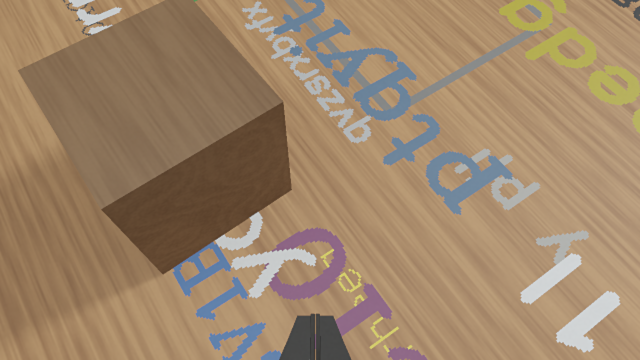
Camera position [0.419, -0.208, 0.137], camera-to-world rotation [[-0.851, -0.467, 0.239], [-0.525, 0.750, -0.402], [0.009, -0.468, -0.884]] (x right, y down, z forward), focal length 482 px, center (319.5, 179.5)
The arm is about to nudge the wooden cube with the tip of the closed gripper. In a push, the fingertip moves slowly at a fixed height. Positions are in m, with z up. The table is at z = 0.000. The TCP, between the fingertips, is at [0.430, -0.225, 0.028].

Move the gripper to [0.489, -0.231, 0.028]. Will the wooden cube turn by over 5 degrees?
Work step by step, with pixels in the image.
The push goes from [315, 332] to [130, 184].
In the image, it goes mostly left.
The center of mass is at [173, 138]. Projected to the push's height, it's at [168, 128].
The push's line passes below the center of mass.
Pushing left, below the center of mass, turns it clockwise.
Answer: Yes.

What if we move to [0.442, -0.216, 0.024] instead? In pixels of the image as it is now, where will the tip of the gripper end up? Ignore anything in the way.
[248, 340]

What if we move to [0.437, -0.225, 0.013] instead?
[291, 328]

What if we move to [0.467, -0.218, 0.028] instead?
[163, 270]

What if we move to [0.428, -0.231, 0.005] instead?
[333, 330]
